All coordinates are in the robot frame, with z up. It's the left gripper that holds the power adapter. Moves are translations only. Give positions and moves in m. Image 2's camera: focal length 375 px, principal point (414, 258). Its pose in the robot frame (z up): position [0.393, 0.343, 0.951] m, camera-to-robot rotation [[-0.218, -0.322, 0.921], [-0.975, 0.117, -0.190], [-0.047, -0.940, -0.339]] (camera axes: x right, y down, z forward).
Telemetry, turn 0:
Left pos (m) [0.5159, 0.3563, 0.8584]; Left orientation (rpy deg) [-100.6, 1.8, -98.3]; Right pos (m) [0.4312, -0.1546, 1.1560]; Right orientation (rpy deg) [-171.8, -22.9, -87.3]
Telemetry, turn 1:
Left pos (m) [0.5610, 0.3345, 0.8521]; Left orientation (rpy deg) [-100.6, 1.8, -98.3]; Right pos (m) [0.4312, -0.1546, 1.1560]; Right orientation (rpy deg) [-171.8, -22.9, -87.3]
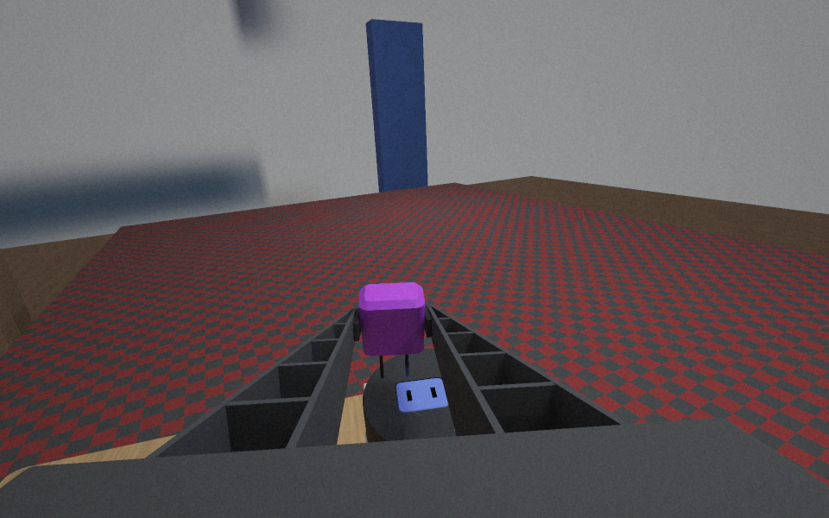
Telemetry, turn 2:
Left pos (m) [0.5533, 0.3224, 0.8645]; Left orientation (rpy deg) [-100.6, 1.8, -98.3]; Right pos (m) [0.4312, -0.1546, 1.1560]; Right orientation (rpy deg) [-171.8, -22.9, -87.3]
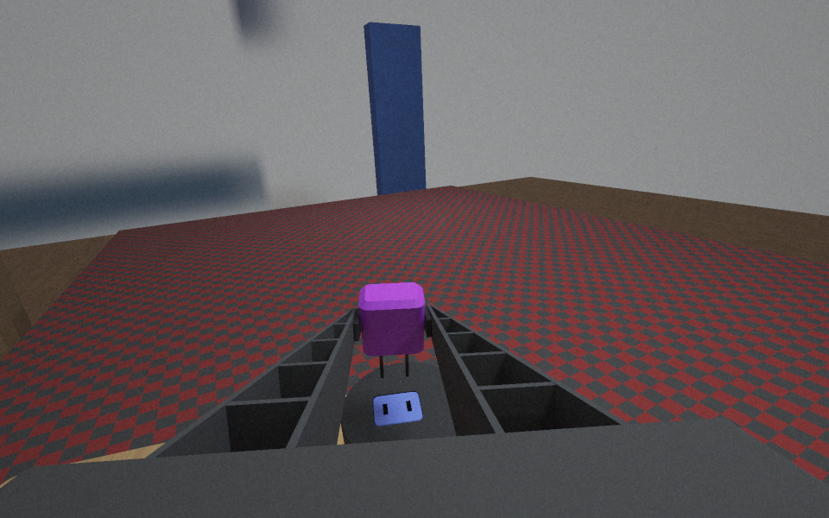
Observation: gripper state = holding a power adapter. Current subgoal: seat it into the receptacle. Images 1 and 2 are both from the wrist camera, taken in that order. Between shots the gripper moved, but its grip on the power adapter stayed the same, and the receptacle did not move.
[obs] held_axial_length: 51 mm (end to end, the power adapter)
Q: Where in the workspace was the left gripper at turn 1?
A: [0.5610, 0.3345, 0.8521]
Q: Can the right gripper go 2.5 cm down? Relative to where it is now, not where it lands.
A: [0.0000, 0.0000, -0.0250]
